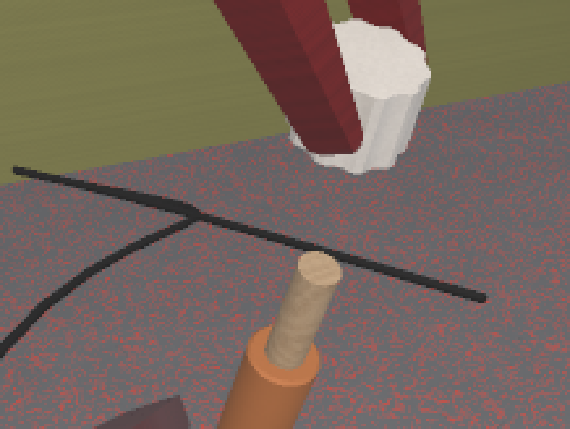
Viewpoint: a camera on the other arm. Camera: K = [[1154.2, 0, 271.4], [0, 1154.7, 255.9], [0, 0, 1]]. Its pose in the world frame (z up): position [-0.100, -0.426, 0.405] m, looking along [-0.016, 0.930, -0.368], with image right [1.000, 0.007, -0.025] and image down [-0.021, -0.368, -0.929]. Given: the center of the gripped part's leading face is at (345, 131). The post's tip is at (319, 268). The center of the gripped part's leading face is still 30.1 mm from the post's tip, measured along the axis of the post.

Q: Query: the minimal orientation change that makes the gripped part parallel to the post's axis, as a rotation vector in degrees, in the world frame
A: [2, 3, 1]
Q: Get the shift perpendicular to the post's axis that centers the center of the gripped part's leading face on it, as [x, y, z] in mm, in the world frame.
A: [4.2, 0.5, -1.0]
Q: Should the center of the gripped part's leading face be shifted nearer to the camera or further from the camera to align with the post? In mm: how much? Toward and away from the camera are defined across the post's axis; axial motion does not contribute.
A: further, 1.3 mm
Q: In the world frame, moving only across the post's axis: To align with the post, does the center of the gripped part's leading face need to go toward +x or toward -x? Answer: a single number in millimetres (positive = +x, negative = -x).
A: 4.2
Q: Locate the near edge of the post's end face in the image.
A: (313, 283)
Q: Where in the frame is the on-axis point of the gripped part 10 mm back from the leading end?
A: (361, 78)
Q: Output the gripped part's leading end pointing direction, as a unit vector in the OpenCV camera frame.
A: [-0.19, 0.69, 0.70]
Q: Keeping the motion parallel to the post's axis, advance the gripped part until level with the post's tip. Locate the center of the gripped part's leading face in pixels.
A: (294, 264)
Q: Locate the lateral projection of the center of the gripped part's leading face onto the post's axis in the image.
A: (373, 137)
